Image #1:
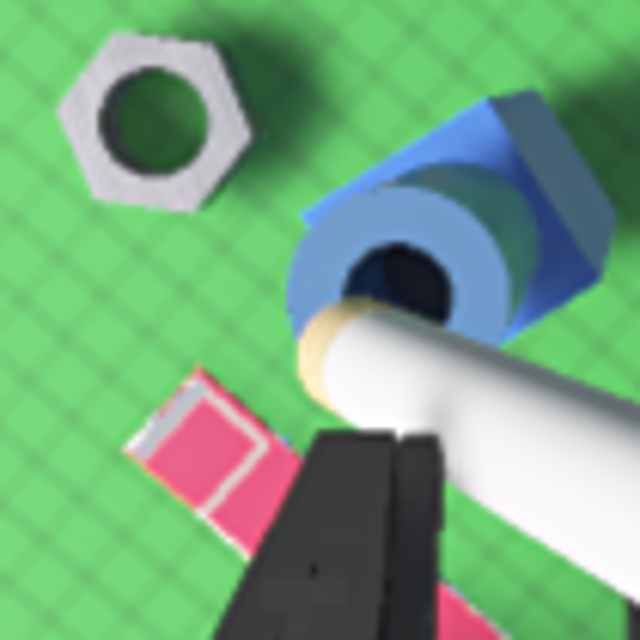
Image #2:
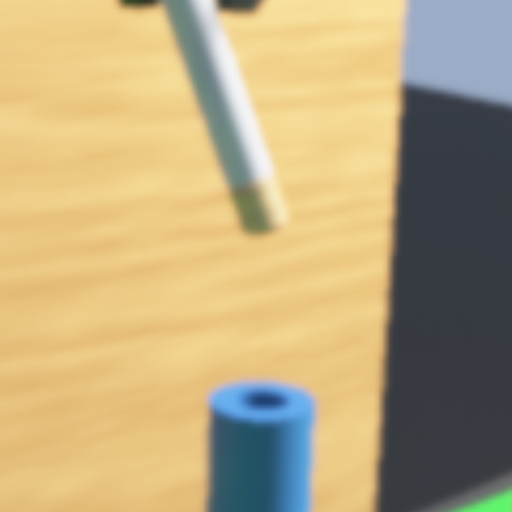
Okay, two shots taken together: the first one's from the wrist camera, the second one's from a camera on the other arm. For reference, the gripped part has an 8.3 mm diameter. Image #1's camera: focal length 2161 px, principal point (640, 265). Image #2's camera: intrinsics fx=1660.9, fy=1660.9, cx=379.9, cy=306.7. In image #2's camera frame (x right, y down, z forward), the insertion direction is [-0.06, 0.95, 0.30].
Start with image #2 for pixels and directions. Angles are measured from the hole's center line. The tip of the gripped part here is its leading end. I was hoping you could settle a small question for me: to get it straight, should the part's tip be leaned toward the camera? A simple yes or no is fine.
No
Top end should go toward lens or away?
toward
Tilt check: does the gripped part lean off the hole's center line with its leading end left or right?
Right
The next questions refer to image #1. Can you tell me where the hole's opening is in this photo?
(398, 297)
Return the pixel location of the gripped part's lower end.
(352, 354)
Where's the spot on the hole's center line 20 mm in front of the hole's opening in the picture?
(367, 325)
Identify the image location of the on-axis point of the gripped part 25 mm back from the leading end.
(447, 401)
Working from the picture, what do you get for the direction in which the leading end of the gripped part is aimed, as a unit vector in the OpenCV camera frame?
[-0.35, -0.08, 0.93]
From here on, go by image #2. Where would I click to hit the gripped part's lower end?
(267, 230)
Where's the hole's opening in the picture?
(262, 400)
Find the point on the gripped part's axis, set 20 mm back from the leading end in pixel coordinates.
(229, 123)
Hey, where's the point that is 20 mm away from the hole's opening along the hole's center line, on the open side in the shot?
(266, 294)
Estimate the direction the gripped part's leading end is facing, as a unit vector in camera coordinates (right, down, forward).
[0.31, 0.91, 0.28]
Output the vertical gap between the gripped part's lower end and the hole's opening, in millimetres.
31 mm
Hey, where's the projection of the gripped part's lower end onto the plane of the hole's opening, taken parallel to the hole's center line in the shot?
(260, 398)
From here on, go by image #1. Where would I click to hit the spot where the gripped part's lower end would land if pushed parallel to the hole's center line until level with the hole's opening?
(403, 305)
